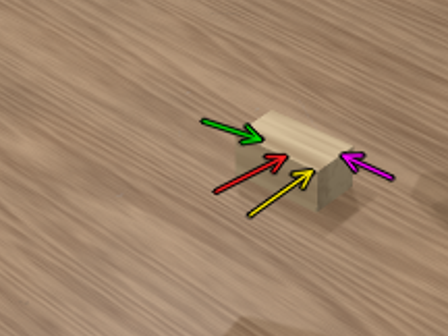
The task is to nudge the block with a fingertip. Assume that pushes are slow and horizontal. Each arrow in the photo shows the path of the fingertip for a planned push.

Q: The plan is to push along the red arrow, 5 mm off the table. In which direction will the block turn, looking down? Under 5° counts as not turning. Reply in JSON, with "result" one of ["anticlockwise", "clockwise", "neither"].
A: {"result": "clockwise"}
